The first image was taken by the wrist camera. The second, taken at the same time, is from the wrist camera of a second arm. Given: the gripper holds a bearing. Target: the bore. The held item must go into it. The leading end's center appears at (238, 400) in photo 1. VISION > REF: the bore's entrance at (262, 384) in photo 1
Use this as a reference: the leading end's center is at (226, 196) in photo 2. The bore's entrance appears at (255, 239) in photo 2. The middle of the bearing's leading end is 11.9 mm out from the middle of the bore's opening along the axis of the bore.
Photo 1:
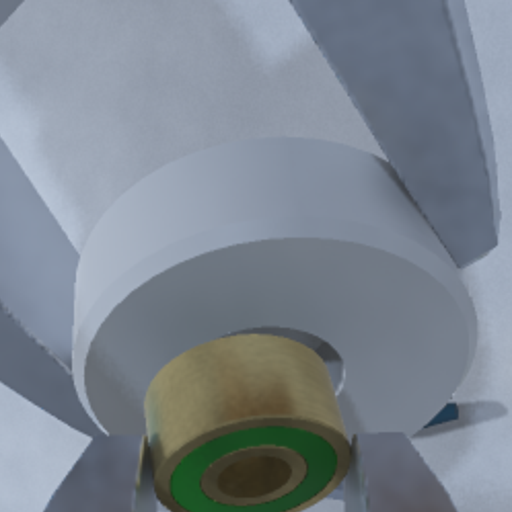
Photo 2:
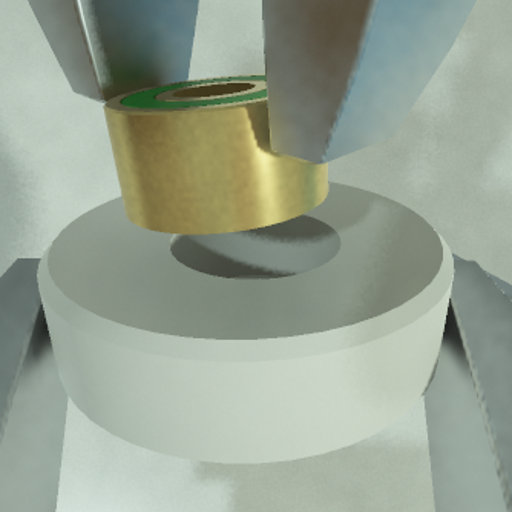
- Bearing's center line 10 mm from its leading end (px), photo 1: (249, 454)
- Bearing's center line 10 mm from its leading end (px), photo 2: (217, 122)
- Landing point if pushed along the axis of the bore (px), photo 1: (233, 339)

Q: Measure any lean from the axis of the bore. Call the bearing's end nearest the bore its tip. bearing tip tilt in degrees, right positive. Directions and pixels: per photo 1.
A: -4.8

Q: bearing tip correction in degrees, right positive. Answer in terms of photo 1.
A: 4.8

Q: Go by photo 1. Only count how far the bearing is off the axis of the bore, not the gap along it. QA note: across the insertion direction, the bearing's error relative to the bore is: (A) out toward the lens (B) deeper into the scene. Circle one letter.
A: A

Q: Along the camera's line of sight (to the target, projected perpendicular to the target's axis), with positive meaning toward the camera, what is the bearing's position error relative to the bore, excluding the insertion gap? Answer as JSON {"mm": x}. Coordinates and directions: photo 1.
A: {"mm": 12.0}

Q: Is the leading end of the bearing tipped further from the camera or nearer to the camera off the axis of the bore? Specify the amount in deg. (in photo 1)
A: Further, 1.1°

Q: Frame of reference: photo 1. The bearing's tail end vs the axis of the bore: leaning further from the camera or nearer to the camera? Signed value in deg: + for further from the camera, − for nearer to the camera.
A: -1.1
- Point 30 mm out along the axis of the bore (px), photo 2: (251, 42)
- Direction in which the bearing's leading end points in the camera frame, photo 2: [0.09, 0.87, 0.48]
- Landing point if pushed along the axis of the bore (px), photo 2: (229, 273)

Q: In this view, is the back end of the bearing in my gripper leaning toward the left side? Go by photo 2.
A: Yes

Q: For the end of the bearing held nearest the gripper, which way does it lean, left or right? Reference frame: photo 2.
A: left
